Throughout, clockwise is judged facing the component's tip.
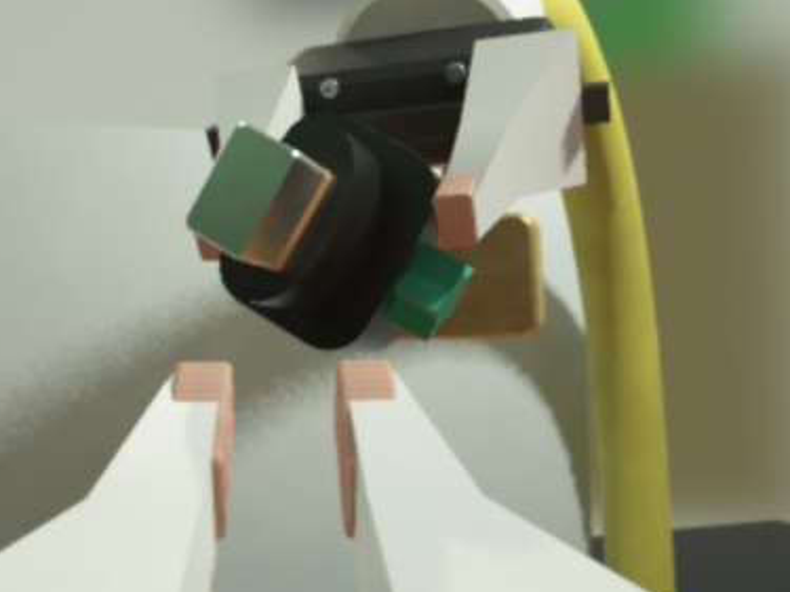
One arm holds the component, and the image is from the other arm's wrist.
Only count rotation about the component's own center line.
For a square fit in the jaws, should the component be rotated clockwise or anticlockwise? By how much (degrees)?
anticlockwise, 32 degrees
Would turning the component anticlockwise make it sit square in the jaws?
yes
